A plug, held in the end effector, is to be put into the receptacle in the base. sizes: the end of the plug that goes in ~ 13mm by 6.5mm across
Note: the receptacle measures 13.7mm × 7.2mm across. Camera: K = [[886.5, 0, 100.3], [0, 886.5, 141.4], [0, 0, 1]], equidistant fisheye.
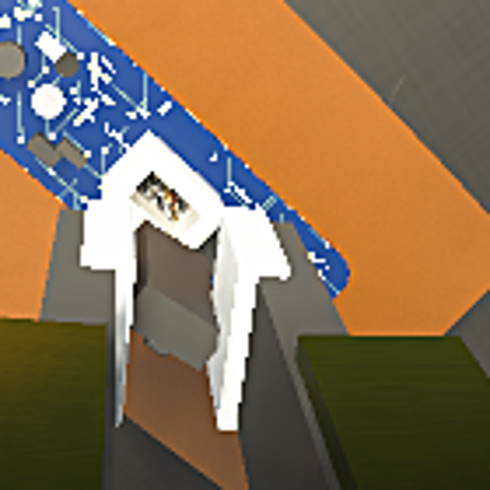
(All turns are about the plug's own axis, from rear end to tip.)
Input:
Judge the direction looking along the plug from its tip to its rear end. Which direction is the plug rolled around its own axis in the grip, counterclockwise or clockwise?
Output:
counterclockwise

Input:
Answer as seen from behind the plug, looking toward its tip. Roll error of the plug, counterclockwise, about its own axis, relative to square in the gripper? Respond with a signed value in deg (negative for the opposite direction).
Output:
-31

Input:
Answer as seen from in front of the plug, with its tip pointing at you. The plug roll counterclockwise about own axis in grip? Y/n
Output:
yes

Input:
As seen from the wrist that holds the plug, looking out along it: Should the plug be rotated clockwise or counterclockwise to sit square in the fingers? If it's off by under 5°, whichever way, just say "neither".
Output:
counterclockwise
